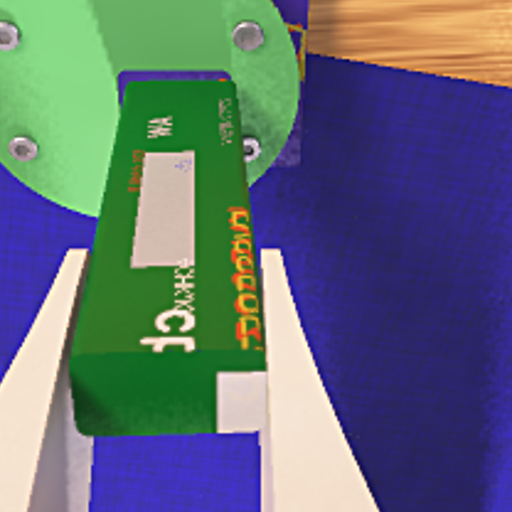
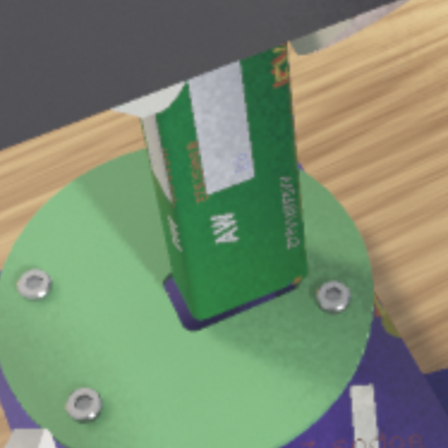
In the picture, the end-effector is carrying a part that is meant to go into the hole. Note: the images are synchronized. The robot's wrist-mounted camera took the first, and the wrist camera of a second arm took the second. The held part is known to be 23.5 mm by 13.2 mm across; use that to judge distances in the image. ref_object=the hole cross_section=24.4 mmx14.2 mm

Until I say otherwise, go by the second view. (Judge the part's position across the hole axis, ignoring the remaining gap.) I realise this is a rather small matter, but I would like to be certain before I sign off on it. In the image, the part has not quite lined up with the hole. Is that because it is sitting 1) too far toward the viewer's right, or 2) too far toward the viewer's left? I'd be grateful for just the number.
1

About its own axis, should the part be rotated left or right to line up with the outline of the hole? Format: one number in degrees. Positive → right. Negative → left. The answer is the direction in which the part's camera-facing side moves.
0

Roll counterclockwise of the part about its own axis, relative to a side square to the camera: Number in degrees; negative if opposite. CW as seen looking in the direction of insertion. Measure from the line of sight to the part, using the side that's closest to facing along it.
16

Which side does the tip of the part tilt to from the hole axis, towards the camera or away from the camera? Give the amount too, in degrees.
towards, 7 deg

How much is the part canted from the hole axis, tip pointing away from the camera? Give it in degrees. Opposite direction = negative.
-7

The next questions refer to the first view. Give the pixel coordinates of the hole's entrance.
(174, 98)

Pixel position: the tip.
(181, 108)

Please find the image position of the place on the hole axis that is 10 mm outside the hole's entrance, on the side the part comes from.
(172, 123)

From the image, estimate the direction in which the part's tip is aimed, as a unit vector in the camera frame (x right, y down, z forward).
[-0.04, -0.42, 0.91]

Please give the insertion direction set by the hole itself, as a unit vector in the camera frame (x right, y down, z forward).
[0.00, -0.53, 0.85]

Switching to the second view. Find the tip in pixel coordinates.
(240, 274)

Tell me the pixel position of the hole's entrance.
(232, 281)

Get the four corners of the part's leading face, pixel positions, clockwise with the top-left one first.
(170, 272), (283, 228), (311, 276), (195, 322)

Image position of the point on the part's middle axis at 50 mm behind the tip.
(211, 81)

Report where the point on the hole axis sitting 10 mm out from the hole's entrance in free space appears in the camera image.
(227, 253)

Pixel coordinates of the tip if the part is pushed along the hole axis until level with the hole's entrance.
(241, 281)

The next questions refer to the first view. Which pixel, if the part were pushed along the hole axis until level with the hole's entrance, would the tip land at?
(182, 102)
